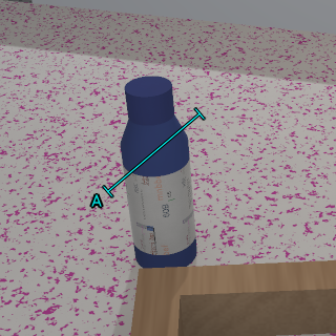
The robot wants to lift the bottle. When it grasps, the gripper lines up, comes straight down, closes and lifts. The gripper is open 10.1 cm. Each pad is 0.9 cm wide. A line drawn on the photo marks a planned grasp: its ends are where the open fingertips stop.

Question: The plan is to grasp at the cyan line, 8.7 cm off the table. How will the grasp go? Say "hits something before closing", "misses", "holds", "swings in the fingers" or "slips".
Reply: holds
